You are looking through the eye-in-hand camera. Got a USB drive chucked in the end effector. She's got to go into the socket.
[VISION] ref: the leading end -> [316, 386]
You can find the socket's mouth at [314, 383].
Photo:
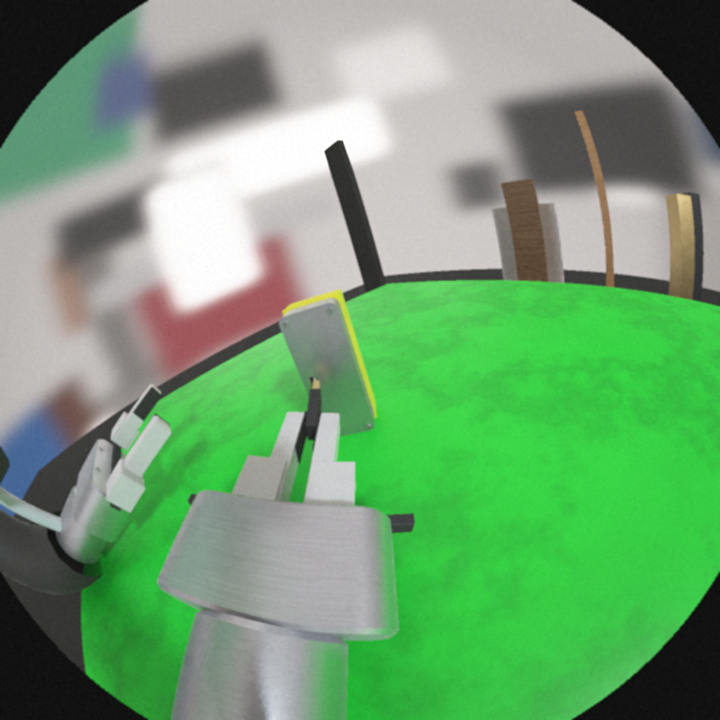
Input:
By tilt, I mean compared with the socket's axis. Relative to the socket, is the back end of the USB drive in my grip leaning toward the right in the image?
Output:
Yes

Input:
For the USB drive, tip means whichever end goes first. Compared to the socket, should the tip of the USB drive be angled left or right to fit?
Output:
Right.

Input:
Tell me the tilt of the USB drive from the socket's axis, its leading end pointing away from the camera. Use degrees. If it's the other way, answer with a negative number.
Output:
-2

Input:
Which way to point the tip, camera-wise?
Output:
Away from the camera.

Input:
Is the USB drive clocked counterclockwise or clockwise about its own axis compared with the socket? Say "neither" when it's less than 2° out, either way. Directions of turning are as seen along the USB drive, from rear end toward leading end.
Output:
Clockwise

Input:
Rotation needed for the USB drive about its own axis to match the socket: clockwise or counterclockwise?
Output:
Counterclockwise
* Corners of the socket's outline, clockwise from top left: [309, 377], [315, 376], [320, 389], [314, 390]
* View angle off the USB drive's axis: 35°
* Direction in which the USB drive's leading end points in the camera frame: [-0.08, -0.49, 0.87]
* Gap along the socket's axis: 7 mm
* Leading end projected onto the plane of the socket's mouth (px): [318, 382]
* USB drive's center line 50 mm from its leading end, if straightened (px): [305, 427]
